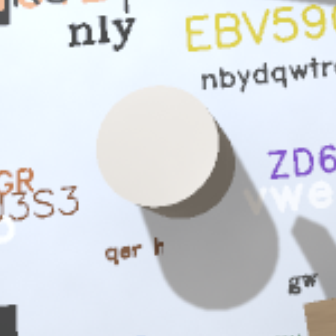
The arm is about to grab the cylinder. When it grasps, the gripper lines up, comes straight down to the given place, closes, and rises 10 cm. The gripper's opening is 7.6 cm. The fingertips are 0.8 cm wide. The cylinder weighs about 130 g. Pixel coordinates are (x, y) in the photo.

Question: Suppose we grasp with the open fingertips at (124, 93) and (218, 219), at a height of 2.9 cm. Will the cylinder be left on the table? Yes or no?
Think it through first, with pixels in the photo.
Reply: Way in: clear.
The fingers overlap it by 3.7 cm from their tips.
Width at the pads: 5.2 cm
Once gripped, the pads press on it head-on.
Weight: about 130 g
Center of mass: (170, 155), 0.0 cm horizontally from the middle of where it's gripped
The pads can hold that.
Answer: No
